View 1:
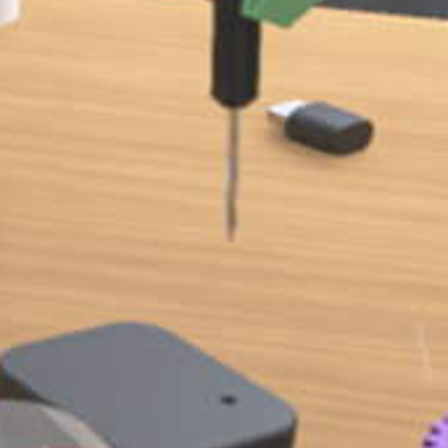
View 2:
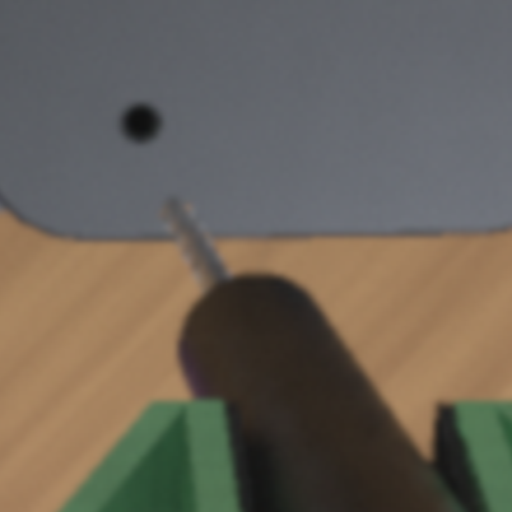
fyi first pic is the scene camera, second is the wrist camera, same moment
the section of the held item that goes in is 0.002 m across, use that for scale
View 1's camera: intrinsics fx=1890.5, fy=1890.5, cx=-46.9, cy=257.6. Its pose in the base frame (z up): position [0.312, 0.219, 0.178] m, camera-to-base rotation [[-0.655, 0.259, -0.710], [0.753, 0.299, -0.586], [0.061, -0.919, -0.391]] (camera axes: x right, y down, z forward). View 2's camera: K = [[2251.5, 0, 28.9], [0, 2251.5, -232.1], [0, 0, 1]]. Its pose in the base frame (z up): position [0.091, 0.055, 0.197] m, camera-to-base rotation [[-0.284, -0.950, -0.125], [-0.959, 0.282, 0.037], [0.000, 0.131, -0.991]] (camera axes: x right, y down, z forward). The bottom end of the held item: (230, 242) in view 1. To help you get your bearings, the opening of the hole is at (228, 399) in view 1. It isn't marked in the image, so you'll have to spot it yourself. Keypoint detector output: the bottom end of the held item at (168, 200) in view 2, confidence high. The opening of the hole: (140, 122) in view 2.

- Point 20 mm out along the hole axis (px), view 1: (241, 300)
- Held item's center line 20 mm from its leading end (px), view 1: (233, 131)
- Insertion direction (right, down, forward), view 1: [-0.06, 0.92, 0.39]
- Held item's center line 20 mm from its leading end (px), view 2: (229, 305)
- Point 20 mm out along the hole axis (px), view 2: (154, 202)
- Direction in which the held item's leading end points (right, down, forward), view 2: [-0.11, -0.11, 0.99]
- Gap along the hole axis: 32.1 mm
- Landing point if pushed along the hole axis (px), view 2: (143, 71)
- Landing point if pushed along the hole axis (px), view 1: (209, 404)
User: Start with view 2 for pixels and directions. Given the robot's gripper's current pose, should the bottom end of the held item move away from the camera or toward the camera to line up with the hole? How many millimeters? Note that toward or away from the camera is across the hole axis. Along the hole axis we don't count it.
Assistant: 4.1 mm away
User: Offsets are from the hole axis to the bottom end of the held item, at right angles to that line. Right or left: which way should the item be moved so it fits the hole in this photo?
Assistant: left
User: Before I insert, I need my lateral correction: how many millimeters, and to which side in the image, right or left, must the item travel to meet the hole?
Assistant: 1.0 mm, left
